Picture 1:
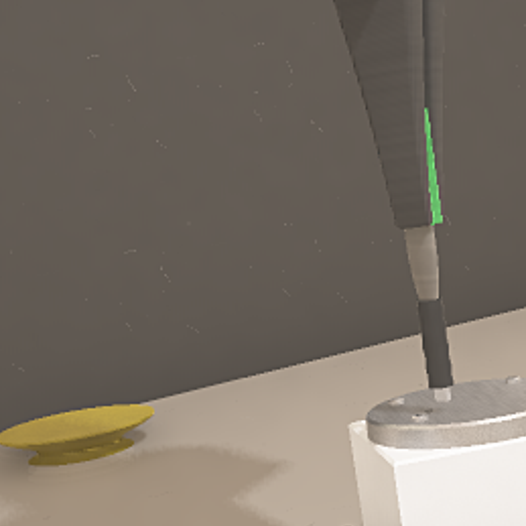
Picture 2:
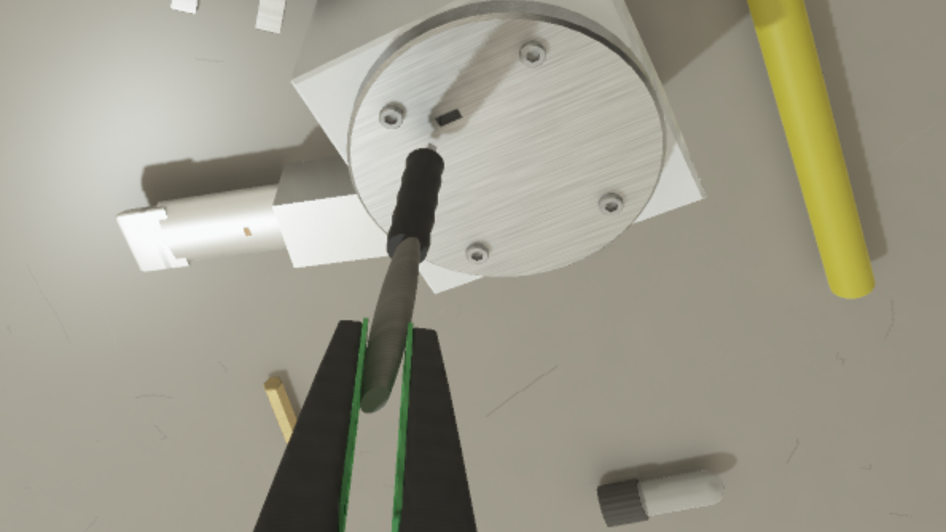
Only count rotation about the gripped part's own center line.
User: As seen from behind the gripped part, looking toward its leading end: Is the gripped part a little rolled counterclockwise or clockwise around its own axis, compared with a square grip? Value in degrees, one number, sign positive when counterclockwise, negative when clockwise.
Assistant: -24
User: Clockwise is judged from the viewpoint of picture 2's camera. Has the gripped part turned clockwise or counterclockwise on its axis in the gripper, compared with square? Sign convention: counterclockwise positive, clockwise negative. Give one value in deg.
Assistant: -24
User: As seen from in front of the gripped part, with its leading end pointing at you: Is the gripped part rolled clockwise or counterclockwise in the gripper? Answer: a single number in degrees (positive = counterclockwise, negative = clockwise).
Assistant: 24
